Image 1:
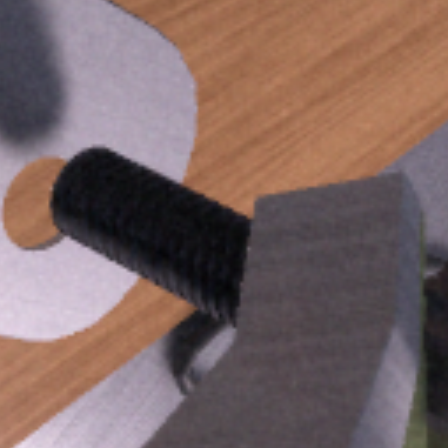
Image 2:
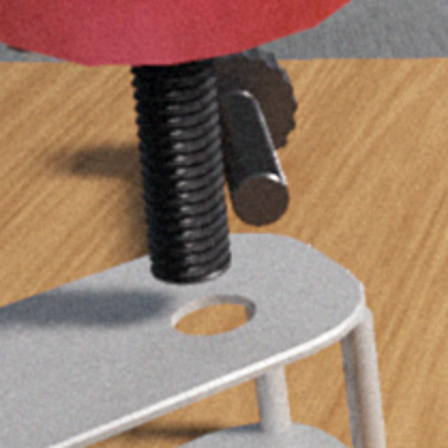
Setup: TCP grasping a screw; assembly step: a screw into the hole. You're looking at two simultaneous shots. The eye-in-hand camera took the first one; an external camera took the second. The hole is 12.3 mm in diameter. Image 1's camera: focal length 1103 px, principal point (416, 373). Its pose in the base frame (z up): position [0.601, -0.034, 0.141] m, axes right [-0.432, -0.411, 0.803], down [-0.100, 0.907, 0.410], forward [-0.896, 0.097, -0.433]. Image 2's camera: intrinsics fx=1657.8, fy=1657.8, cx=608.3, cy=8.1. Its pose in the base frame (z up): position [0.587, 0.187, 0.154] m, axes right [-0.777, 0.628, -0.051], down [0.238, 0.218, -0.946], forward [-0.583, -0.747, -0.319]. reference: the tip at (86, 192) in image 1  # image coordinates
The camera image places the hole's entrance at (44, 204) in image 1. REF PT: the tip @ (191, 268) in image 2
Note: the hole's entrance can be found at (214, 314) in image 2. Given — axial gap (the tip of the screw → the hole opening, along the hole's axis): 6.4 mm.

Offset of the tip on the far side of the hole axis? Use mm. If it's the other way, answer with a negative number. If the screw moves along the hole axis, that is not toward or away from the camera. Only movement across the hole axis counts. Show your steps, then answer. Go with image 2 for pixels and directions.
Image 2: tip at (191, 268), hole at (214, 314)
Image 1: tip at (86, 192), hole at (44, 204)
Let g be the gap along the axis, d the offset away from image 2's camera, and s the offset to the right in image 2
s ≈ -2.2 mm
In image 2 it looks 7.2 mm out along the axis: 0.89 g + 0.46 d = 7.2
In image 1 it looks -3.6 mm across the axis (down is positive): -0.97 d + 0.25 s = -3.6
Solving: g = 6.5 mm, d = 3.1 mm
=> 3.1
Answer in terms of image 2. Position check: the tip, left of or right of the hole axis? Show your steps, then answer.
Tip at (191, 268), hole at (214, 314)
Gap along the axis ≈ 6.4 mm
Pushed straight in, it lands at (197, 307)
Its miss has a component of 15.6 px left
Scale that way ≈ 7.04 px/mm
Offset = 15.6 / 7.04 = 2.2 mm
=> left
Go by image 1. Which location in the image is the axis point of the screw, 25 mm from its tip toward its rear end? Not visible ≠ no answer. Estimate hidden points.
(244, 273)
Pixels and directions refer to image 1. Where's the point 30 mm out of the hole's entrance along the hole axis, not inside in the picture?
(221, 297)
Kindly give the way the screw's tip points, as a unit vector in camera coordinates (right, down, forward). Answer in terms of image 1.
[-0.82, -0.43, 0.39]
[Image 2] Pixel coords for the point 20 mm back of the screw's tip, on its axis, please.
(179, 142)
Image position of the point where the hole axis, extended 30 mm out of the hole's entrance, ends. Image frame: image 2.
(187, 125)
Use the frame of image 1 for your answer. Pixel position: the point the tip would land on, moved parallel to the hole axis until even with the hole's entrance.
(51, 174)
